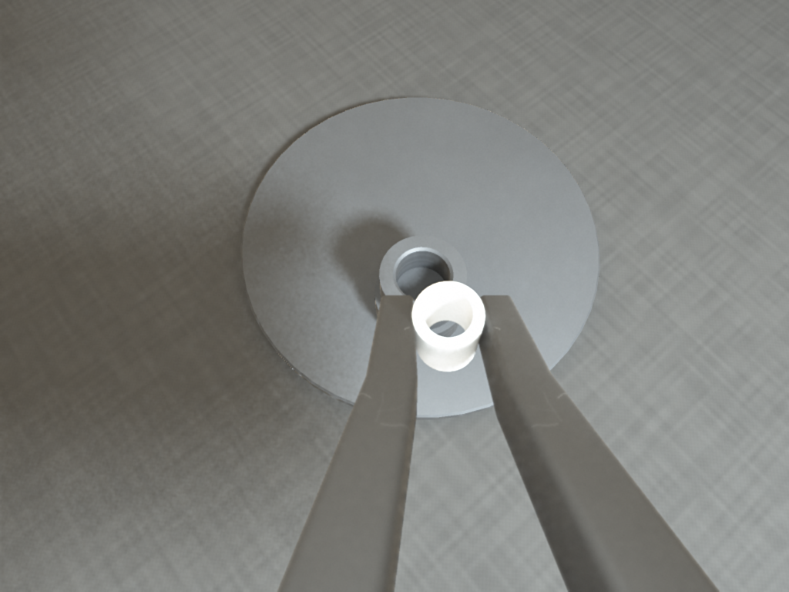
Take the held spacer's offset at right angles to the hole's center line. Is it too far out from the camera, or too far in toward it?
Too far in toward the camera, 35.5 mm.
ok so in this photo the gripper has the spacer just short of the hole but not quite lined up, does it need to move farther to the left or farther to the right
farther to the left
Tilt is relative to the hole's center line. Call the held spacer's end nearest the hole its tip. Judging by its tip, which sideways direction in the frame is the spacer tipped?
Right
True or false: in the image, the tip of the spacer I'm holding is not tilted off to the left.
True
